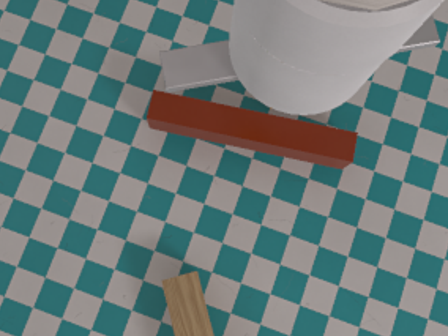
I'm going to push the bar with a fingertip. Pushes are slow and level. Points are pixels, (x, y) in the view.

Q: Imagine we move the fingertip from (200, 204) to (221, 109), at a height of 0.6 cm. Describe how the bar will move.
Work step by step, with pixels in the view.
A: In the view, it goes mostly up.
The center of mass is at (250, 130).
The push's line passes left of the center of mass.
Pushing up, left of the center of mass, turns it clockwise.
Answer: It slides, and turns clockwise by about 30° (seen from above).
